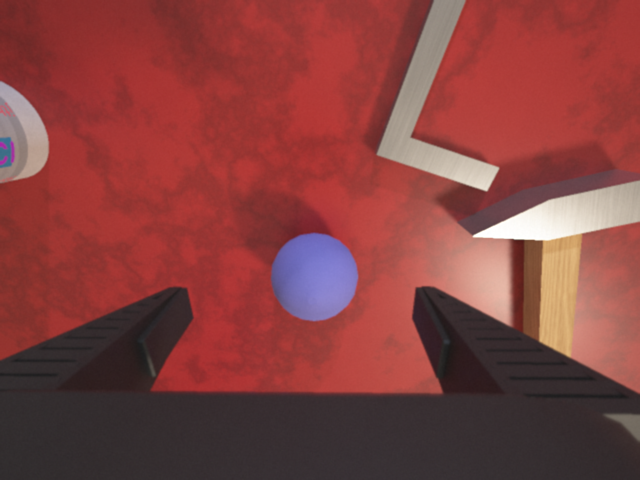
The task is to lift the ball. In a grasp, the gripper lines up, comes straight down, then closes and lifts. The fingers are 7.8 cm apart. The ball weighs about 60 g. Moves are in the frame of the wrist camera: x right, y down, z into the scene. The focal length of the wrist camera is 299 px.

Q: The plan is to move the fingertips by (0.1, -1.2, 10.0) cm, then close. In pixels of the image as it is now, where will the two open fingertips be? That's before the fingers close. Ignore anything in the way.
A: (255, 255) and (369, 254)

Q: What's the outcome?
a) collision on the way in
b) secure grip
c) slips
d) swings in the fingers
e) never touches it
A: b
